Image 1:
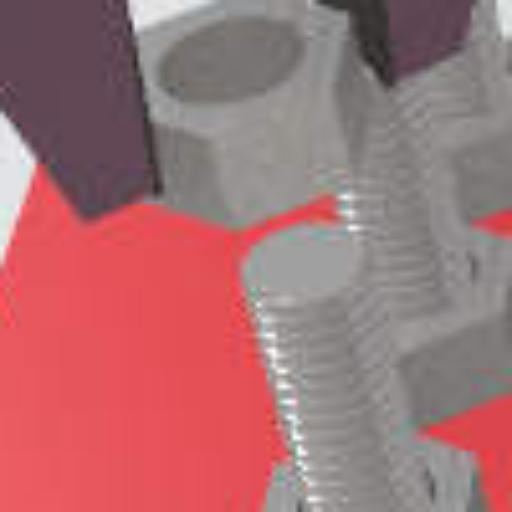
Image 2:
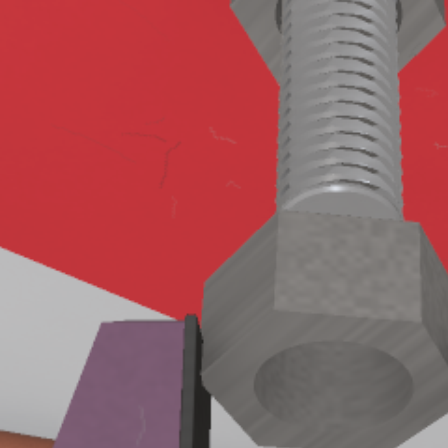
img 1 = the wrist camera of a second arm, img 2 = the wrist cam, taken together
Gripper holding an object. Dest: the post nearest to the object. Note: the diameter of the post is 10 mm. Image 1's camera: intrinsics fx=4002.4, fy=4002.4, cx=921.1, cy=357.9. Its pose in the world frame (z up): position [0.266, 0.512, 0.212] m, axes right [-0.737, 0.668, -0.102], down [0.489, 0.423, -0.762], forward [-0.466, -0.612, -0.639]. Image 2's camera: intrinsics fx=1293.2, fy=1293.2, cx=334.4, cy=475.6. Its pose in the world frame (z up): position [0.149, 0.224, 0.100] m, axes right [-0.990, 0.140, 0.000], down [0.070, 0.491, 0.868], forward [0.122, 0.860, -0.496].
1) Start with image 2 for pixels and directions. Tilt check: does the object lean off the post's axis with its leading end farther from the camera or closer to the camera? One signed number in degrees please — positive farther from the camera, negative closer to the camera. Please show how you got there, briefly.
If it were straight, the object would be seen about 52° from end-on
It's seen about 51° from end-on
Its back end leans 52 - 51 = 1° closer to the camera, so its leading end points farther from the camera
Answer: +1
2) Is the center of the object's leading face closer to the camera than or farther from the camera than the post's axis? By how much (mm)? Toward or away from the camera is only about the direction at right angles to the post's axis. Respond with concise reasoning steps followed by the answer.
Image 2: leading end at (335, 289), post at (339, 231)
Image 1: leading end at (258, 155), post at (304, 260)
Let g be the gap along the axis, d the offset away from image 2's camera, and s the offset to the right in image 2
s ≈ -0.3 mm
In image 2 it looks 4.0 mm out along the axis: 0.76 g + 0.65 d = 4.0
In image 1 it looks 8.2 mm out along the axis: 0.8 g - 0.57 d + 0.19 s = 8.2
Solving: g = 8.0 mm, d = -3.2 mm
Answer: closer, 3.2 mm
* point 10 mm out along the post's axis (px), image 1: (276, 152)
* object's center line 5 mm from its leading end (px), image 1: (242, 100)
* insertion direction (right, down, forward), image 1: [0.10, 0.76, 0.64]
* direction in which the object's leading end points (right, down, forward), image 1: [0.13, 0.76, 0.63]
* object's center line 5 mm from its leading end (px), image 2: (334, 346)
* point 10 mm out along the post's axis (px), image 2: (339, 339)
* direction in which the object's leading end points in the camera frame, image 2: [0.02, -0.86, 0.51]
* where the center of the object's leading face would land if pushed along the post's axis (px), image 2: (335, 203)
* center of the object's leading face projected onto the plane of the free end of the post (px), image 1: (281, 242)
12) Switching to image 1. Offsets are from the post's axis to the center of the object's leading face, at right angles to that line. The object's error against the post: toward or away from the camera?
Away
